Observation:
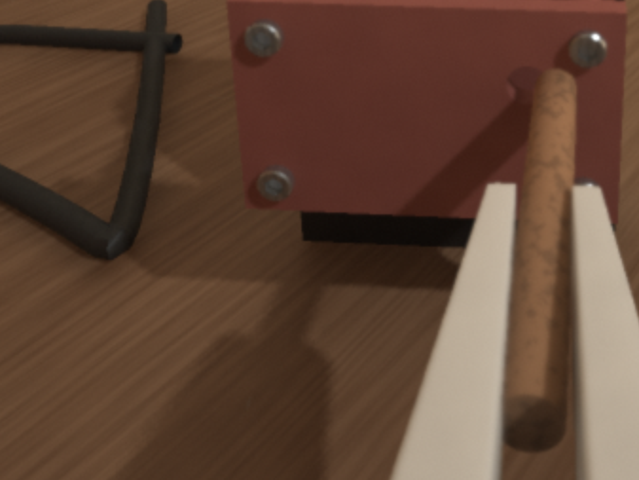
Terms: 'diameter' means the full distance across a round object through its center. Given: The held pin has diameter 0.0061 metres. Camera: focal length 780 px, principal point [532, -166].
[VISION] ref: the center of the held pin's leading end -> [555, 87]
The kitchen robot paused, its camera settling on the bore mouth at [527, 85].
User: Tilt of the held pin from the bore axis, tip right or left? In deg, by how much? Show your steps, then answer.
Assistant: Tip at [555, 87]
50 mm back along its center line: [530, 410]
If it were straight, that would be at [546, 414]
The difference has a component of 16.1 px left
At about 11.71 px/mm, that's 16.1 / 11.71 = 1.4 mm
Its back end leans asin(1.4 / 50) = 2° that way, so its tip points right
Final answer: 2° right
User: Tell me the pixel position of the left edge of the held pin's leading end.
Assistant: [535, 85]
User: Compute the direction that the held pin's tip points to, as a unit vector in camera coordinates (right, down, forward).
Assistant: [0.07, -0.24, 0.97]
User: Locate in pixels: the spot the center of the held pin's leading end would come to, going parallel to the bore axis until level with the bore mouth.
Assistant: [555, 86]
